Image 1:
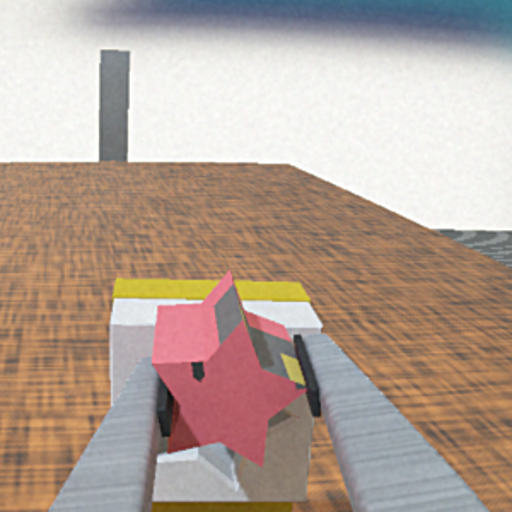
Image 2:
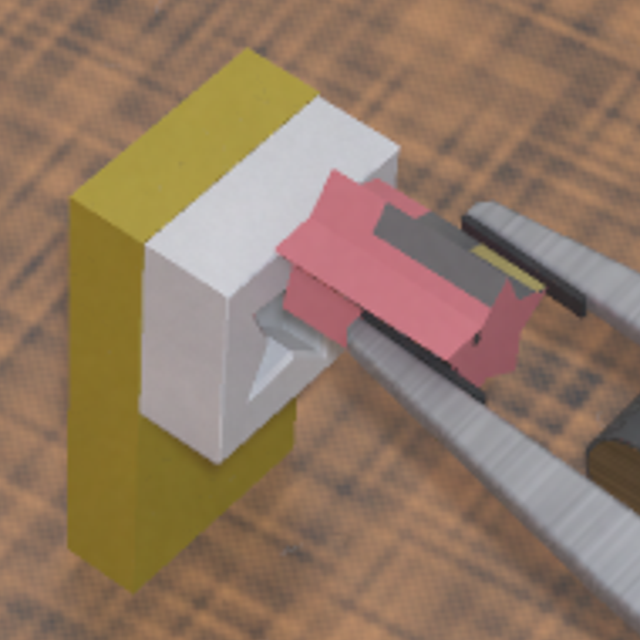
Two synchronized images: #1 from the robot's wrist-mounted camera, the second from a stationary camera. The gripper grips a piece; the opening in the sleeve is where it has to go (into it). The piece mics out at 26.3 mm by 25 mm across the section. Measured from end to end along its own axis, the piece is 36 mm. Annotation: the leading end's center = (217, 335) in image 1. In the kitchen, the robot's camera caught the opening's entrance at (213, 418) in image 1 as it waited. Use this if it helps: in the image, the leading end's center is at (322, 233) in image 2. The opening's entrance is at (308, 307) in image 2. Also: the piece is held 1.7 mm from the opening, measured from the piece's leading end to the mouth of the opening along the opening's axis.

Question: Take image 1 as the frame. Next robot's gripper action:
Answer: Turn the piece 10.3 deg clockwise, as seen from its tail end. Shift the piece 3.9 mm left and 19.0 mm away from the camera. Then slide it straight in.

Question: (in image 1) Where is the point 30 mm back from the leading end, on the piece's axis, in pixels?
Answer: (225, 387)

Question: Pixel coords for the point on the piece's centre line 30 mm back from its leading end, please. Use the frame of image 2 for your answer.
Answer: (465, 324)

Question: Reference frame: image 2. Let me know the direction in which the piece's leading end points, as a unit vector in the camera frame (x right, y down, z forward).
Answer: [-0.72, -0.53, 0.45]

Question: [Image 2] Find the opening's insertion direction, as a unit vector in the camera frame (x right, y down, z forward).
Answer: [-0.74, -0.54, 0.42]

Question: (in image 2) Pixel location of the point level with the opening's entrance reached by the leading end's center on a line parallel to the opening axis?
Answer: (314, 228)

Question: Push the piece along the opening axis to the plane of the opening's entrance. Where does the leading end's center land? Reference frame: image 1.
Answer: (217, 332)
